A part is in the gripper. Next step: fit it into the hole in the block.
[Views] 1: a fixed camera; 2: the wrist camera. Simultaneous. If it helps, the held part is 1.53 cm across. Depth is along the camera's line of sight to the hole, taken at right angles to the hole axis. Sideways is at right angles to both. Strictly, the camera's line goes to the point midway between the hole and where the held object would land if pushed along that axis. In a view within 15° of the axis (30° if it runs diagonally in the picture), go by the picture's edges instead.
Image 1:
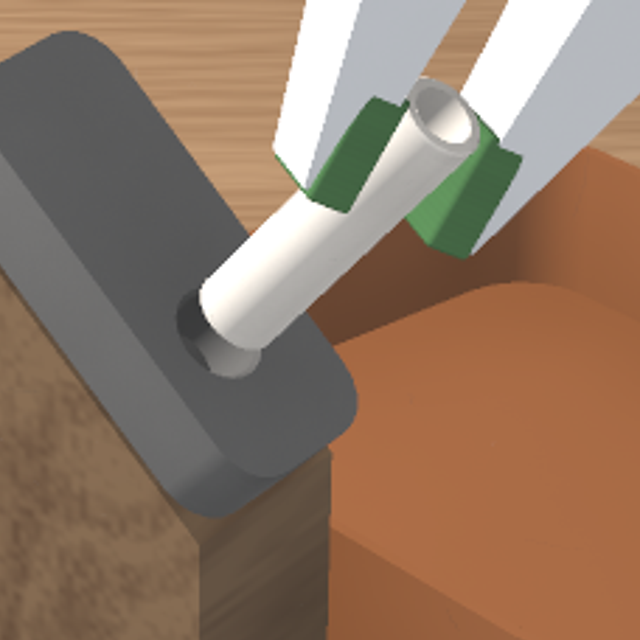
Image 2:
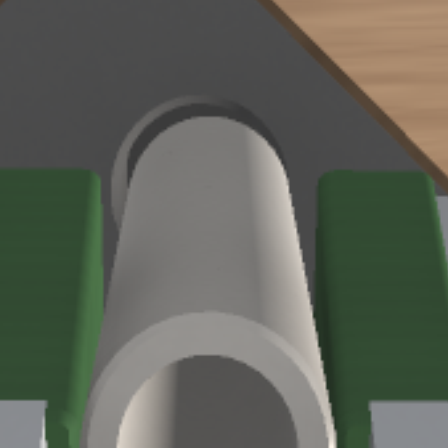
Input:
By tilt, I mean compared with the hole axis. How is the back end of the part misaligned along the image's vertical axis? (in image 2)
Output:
Tilted down
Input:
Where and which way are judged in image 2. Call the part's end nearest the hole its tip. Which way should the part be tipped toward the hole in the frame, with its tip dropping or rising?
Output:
dropping
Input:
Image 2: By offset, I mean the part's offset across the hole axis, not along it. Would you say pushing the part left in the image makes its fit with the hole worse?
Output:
No
